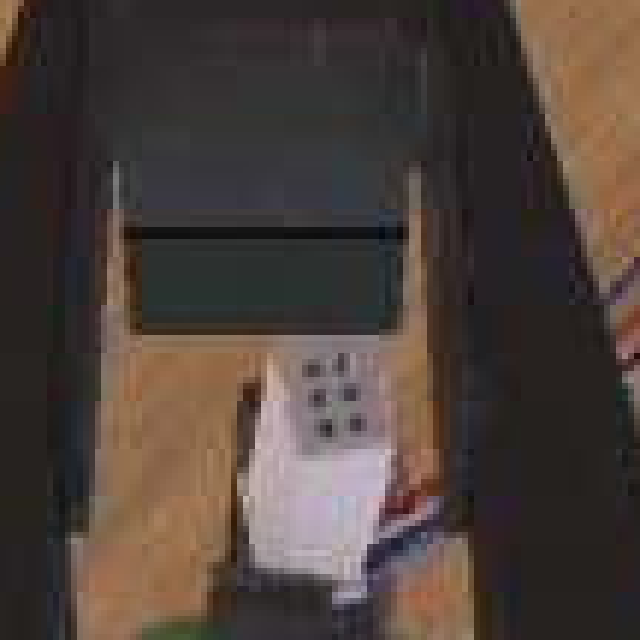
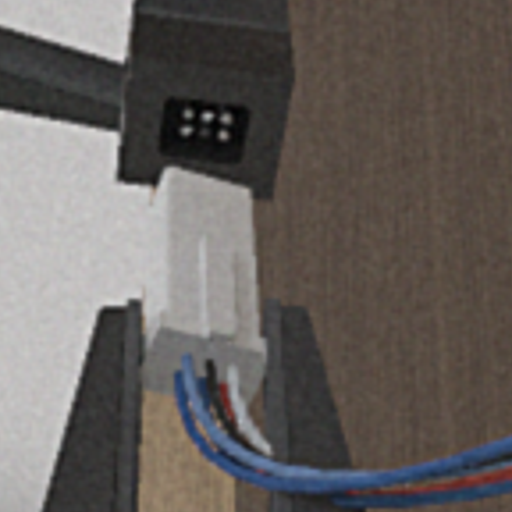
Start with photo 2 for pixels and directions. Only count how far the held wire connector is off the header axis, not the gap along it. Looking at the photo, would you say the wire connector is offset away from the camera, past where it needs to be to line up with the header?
No
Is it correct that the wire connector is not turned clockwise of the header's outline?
No
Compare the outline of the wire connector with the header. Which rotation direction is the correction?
Counterclockwise
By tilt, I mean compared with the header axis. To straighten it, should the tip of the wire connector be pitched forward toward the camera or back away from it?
The tip should be pitched back away from the camera.
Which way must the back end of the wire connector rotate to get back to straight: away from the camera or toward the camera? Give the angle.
Toward the camera, 4°
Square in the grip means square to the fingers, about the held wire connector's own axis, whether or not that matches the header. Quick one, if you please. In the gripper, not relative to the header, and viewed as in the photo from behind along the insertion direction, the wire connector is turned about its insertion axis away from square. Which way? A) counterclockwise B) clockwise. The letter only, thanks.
B
